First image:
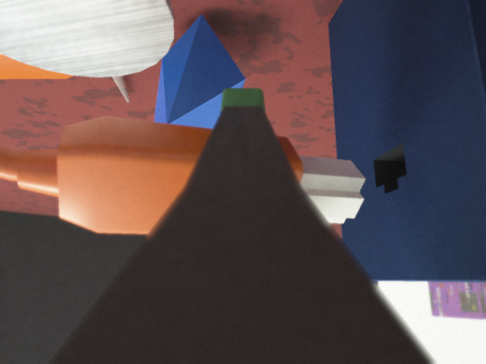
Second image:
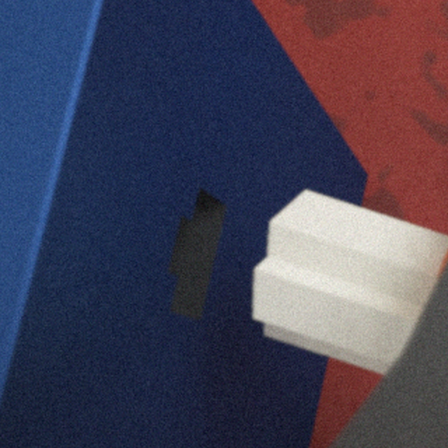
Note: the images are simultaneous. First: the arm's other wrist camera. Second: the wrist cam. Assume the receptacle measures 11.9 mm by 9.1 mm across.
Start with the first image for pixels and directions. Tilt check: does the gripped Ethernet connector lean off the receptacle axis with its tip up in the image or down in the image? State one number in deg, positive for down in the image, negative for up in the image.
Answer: 1
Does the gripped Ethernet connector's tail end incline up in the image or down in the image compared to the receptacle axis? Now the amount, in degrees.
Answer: Up, 1 deg
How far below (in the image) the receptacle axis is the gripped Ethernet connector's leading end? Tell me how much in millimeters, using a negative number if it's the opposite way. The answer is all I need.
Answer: 6
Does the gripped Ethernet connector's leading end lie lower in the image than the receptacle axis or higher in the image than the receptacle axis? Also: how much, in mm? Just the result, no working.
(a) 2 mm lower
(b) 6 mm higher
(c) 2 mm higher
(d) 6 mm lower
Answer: d
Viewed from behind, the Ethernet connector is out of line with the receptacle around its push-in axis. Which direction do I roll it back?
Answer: Clockwise
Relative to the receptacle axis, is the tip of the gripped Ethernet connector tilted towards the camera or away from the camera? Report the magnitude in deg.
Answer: Away, 7 deg
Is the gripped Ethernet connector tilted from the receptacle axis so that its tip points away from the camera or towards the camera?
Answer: Away
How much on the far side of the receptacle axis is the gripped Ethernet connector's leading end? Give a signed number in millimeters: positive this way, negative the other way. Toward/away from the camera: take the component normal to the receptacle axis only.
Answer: -2
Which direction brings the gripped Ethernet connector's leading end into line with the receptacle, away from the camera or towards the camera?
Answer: Away
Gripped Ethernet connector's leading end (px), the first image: x=348, y=192
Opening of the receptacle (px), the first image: x=388, y=166
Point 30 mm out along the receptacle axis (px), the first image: x=255, y=158
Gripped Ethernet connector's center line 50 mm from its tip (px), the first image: x=93, y=174
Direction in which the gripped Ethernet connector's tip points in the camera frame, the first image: [0.95, 0.07, 0.30]
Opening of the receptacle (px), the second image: x=199, y=256
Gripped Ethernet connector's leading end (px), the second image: x=282, y=262
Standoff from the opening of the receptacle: 10 mm
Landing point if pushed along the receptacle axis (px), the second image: x=171, y=241
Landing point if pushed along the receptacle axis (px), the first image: x=391, y=194
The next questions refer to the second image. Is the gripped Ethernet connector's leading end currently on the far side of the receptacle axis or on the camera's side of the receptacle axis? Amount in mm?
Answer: Camera's side, 6 mm
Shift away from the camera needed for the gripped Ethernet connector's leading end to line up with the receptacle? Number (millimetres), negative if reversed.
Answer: 6
